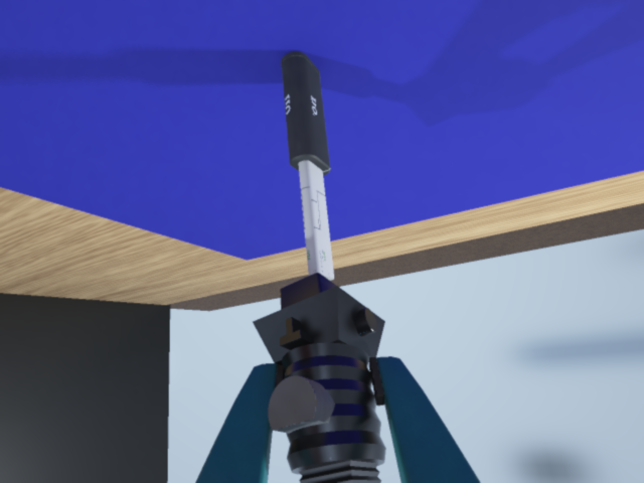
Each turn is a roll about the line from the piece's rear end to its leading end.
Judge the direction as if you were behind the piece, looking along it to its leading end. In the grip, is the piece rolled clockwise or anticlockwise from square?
Anticlockwise

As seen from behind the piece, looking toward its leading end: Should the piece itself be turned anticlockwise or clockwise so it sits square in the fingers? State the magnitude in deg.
Clockwise, 31°

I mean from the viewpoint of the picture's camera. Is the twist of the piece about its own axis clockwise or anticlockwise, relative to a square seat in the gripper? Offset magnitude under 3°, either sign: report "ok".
Anticlockwise

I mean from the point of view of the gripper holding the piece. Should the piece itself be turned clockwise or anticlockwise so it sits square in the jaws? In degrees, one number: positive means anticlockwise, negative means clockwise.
-31
